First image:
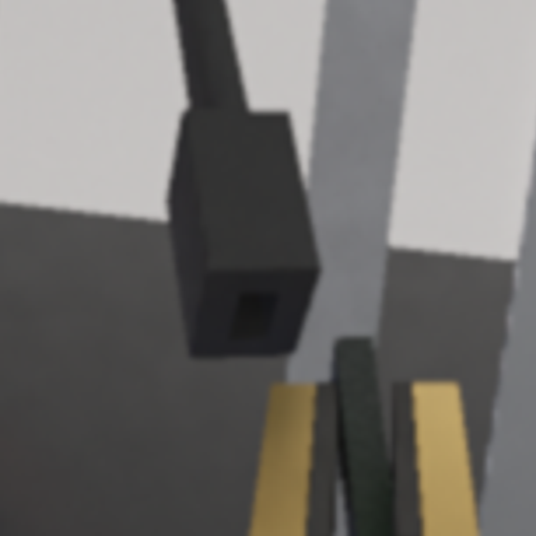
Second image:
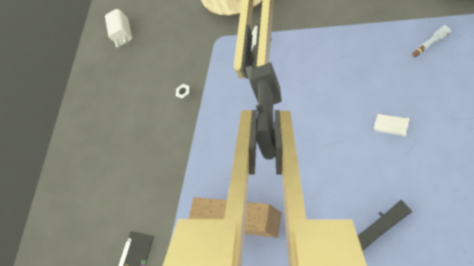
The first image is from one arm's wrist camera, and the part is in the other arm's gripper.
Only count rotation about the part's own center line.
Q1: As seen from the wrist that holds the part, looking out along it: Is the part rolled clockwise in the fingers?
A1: no

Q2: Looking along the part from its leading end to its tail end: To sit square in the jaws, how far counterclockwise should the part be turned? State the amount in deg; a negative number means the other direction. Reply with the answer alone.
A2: 20

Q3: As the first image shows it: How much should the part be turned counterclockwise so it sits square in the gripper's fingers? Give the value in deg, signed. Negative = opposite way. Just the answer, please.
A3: 20
